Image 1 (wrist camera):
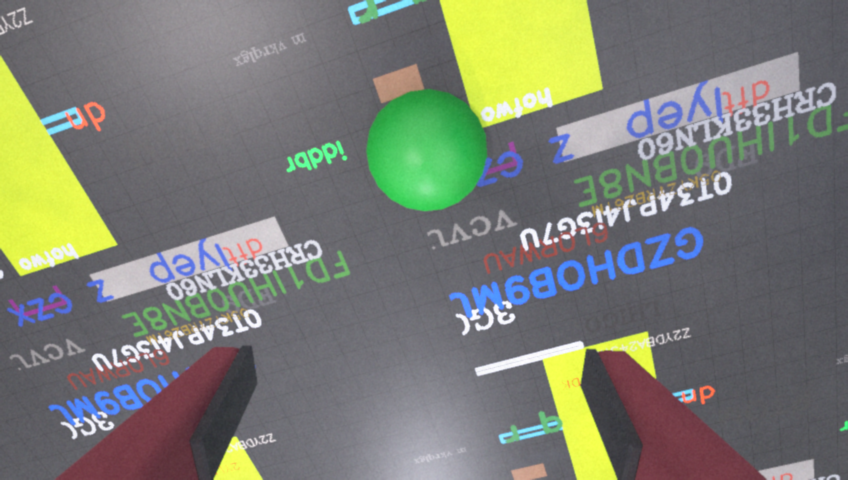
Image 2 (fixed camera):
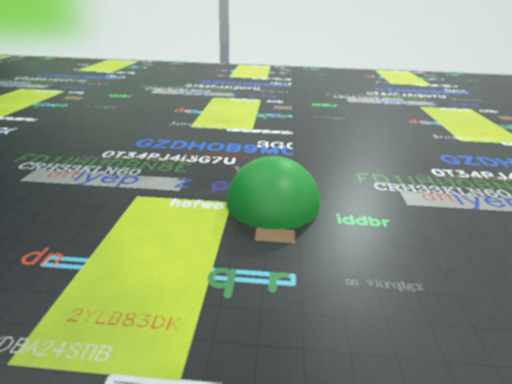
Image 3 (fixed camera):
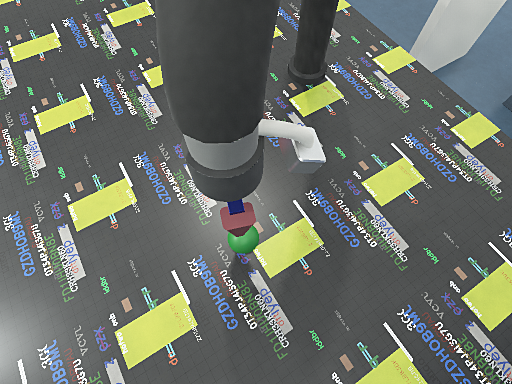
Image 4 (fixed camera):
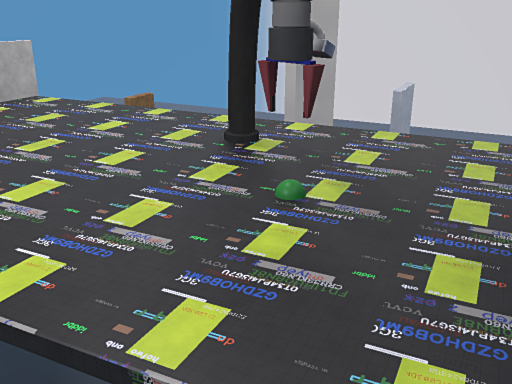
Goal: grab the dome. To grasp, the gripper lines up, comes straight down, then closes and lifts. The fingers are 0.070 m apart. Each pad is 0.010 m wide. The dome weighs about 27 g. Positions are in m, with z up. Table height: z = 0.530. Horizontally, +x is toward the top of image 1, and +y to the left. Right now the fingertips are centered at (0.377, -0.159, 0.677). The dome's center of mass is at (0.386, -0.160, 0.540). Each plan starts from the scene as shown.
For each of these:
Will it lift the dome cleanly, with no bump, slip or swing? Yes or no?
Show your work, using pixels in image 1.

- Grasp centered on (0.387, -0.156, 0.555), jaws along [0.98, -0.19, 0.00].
Open fingertips: (403, 238) and (433, 78)
Their height above the table: 0.025 m
Way in: clear.
The fingers overlap it by 0.003 m from their tips.
They meet a corner or a slope.
That's too steep for friction to hold.
Answer: No

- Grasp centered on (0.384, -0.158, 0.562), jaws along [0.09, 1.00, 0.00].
Open fingertips: (336, 167) and (506, 183)
Their height above the table: 0.032 m
Way in: clear.
Between the pads: nothing. They close 0.004 m short of it.
Answer: No
